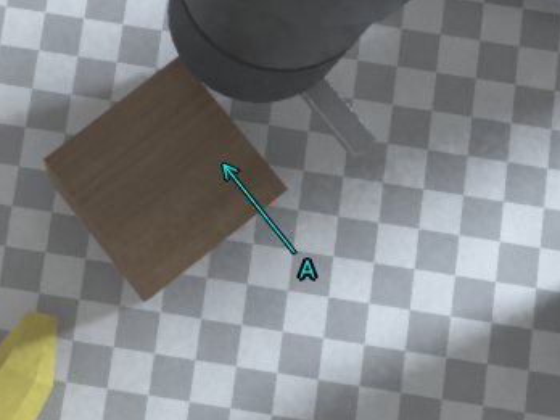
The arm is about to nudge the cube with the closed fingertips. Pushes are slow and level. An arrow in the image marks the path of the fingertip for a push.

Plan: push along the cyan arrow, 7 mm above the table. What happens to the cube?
It slides, and turns counterclockwise by about 30° (seen from above).
